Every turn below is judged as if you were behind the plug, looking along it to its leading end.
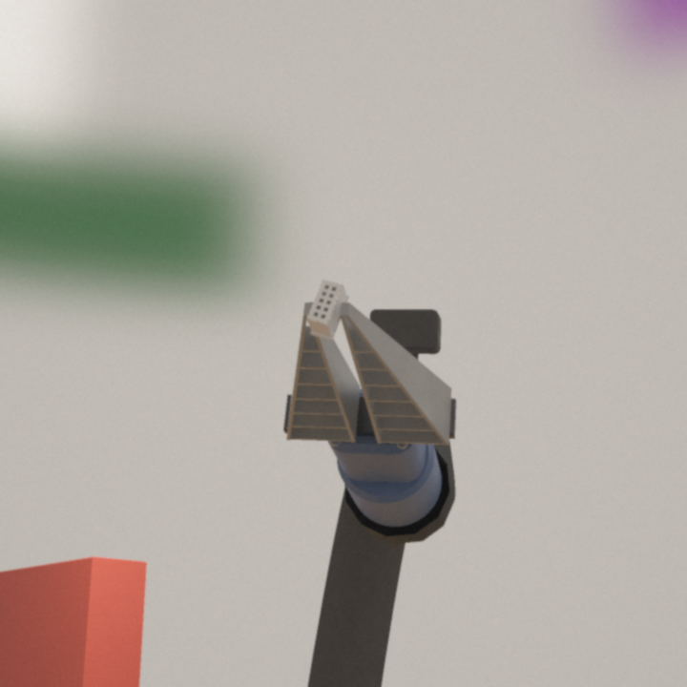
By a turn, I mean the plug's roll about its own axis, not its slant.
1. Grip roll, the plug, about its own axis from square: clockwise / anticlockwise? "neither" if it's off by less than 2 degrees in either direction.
Anticlockwise
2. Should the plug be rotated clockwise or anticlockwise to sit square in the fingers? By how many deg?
Clockwise, 15 degrees
